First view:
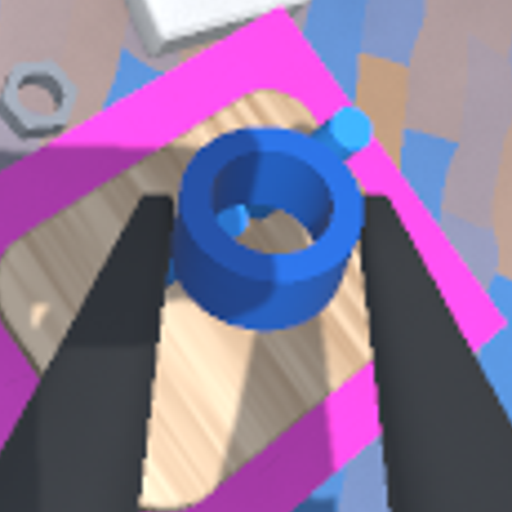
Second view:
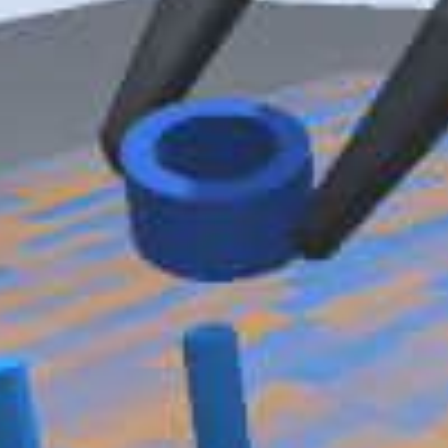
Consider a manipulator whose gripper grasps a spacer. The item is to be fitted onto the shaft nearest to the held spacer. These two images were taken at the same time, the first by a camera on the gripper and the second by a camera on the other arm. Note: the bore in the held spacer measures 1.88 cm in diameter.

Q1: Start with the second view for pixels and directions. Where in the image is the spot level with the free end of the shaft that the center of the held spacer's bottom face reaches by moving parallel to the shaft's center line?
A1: (234, 311)
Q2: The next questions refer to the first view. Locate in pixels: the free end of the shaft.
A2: (224, 216)
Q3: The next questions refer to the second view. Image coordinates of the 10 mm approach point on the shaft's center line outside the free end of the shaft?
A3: (200, 269)
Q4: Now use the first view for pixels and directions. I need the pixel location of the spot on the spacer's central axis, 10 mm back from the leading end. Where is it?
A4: (267, 218)
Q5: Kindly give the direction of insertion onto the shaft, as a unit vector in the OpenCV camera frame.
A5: [-0.38, 0.35, 0.86]
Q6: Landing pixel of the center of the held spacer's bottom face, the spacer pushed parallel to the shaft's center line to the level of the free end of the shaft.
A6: (229, 272)
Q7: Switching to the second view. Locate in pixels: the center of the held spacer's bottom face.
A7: (224, 228)
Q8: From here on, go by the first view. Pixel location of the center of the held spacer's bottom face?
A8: (257, 252)
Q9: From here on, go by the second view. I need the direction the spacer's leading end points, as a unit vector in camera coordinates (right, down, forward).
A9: [-0.07, 0.76, 0.65]
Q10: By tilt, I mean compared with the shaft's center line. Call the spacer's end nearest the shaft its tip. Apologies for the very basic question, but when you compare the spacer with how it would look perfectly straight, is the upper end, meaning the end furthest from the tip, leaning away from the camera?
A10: No
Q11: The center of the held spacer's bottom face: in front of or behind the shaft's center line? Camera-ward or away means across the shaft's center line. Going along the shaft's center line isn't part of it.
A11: behind
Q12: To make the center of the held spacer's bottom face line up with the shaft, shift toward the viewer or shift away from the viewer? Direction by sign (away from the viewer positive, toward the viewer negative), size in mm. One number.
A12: -9
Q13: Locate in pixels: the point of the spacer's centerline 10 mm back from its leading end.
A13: (219, 174)
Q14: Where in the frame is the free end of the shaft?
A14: (208, 331)
